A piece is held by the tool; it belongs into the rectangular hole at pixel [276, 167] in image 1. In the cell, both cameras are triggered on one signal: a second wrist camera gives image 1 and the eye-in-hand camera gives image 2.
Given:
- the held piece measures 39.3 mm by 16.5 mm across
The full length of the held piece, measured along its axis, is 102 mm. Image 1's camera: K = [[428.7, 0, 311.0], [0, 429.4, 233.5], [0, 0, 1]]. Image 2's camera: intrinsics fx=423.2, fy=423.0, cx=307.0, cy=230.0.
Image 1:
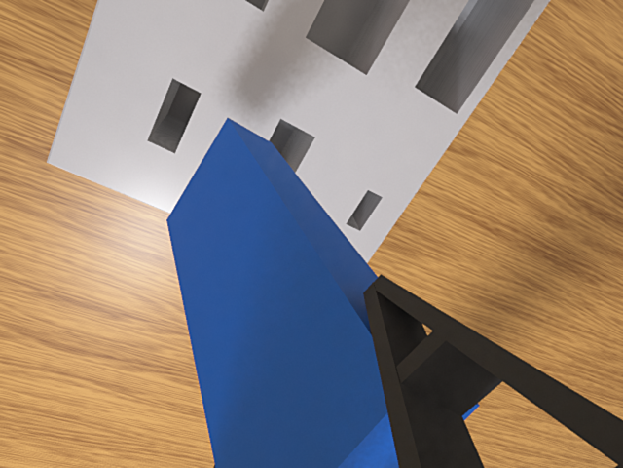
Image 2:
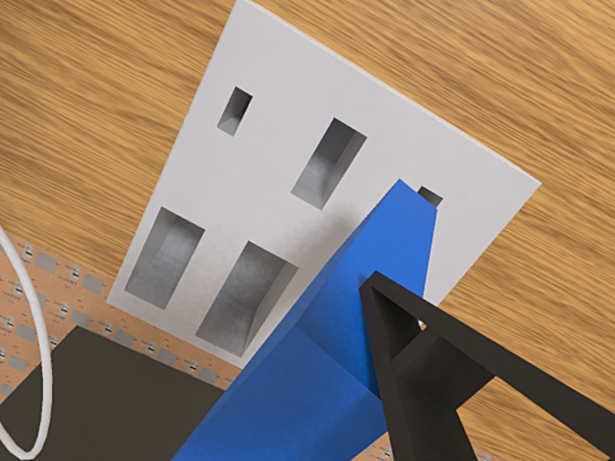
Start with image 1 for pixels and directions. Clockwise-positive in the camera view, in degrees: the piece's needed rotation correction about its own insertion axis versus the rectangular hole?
-5.9°
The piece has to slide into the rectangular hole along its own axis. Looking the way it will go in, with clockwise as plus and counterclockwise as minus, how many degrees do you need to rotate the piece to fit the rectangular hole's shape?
-5.9°
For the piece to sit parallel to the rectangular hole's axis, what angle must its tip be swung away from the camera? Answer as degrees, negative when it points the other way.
5.1
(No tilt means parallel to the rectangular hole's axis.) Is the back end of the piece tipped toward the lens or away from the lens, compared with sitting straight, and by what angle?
Away from the lens, 5.1°
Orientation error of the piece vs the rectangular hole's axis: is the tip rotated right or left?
Left
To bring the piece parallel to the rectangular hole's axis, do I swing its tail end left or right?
Left
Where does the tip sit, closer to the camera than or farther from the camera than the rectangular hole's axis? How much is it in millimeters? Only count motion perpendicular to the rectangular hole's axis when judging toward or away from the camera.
Closer, 11.2 mm
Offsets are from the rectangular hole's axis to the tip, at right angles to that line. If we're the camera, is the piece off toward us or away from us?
toward us
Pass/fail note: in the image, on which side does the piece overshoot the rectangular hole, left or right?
Left
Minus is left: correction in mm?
21.5 mm
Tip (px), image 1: (218, 181)
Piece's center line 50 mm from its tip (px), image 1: (259, 272)
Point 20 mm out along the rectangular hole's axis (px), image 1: (279, 184)
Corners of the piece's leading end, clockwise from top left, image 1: (227, 117), (271, 142), (210, 236), (166, 219)
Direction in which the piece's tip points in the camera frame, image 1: [-0.36, -0.53, 0.77]
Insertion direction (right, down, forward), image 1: [-0.12, -0.47, 0.88]
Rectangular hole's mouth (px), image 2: (327, 166)
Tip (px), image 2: (381, 235)
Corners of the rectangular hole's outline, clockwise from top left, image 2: (334, 117), (367, 137), (321, 210), (289, 193)
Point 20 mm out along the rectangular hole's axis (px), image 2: (325, 178)
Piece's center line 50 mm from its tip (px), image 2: (348, 293)
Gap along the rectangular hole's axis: 46.4 mm
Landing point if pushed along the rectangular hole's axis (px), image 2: (372, 193)
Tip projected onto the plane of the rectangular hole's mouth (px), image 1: (225, 141)
